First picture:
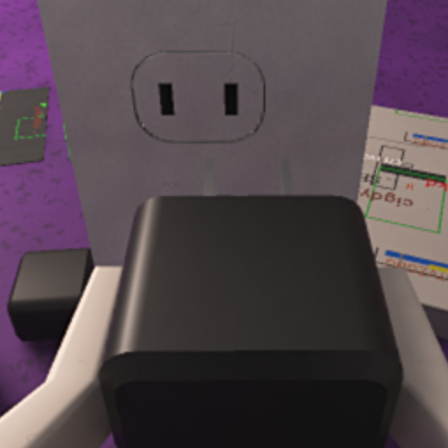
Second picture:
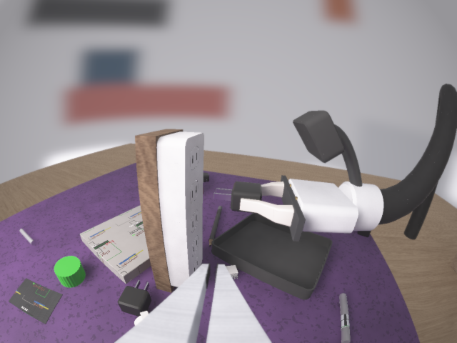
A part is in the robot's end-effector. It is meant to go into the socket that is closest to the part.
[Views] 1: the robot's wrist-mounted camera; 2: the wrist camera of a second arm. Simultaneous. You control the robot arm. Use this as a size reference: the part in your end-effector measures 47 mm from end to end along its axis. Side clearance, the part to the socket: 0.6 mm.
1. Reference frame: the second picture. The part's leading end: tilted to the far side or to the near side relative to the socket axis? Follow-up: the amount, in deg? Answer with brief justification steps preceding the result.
If it were straight, the part would be seen about 80° from end-on
It's seen about 80° from end-on
Its tail end leans 80 - 80 = 0°
So: 0 degrees

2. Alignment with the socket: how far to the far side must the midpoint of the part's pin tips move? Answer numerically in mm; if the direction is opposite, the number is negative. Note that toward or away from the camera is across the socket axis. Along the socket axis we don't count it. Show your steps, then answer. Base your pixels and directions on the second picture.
The second picture: leading end at (214, 193), socket at (194, 191)
The first picture: leading end at (248, 172), socket at (198, 99)
Let g be the gap along the axis, d the offset away from the second picture's camera, and s the offset downward in the second picture
s ≈ -0.8 mm
In the second picture it looks 21.2 mm out along the axis: 0.96 g + 0.27 d = 21.2
In the first picture it looks 10.1 mm across the axis (right is positive): 0.97 d - 0.26 s = 10.1
Solving: g = 19.2 mm, d = 10.2 mm
So: -10.2

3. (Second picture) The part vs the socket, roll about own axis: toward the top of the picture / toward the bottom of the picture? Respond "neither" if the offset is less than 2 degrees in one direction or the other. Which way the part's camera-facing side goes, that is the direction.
neither

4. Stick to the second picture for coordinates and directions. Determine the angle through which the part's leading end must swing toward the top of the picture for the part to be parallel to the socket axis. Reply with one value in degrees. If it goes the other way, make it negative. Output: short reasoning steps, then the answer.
Leading end at (214, 193)
30 mm back along its center line: (243, 196)
If it were straight, that would be at (243, 196)
The difference has a component of 0.2 px toward the top of the picture
At about 0.98 px/mm, that's 0.2 / 0.98 = 0.2 mm
Its tail end leans asin(0.2 / 30) = 0° that way
So: 0

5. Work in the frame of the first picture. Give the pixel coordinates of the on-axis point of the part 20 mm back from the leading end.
(249, 253)

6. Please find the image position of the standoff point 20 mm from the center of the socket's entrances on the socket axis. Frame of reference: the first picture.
(191, 158)

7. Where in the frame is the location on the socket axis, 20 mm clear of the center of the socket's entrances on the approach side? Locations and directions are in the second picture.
(213, 194)

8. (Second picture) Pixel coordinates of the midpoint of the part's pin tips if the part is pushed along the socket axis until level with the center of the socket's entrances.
(197, 191)

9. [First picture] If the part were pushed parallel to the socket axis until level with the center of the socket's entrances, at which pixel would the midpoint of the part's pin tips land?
(247, 114)
